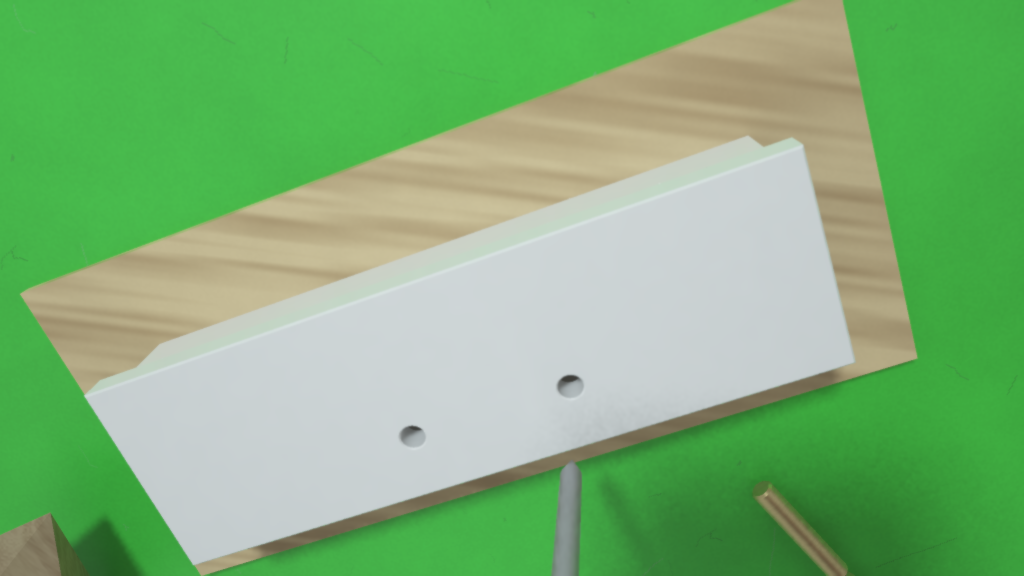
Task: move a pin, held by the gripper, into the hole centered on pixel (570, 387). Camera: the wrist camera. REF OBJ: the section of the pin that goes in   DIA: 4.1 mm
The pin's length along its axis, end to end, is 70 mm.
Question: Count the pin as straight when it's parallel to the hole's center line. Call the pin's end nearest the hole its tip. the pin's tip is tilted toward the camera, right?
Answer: no
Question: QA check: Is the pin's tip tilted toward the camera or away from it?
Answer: The tip is tilted 9.1° away from the camera.
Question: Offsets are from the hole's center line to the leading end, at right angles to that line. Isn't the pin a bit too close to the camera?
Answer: No
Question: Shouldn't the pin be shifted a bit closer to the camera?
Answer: Yes
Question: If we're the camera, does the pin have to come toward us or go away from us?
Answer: toward us
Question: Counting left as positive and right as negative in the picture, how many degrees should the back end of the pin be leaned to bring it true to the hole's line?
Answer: -3.8°
